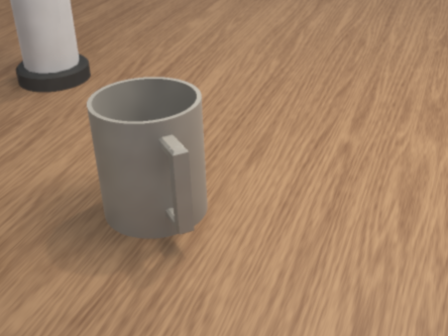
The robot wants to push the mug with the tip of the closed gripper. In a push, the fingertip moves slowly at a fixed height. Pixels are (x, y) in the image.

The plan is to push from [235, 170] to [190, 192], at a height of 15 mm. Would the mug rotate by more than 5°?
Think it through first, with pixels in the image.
In the image, it goes mostly left.
The center of mass is at [154, 167]. Projected to the push's height, it's at [157, 197].
The push's line passes below the center of mass.
Pushing left, below the center of mass, turns it clockwise.
Answer: Yes.
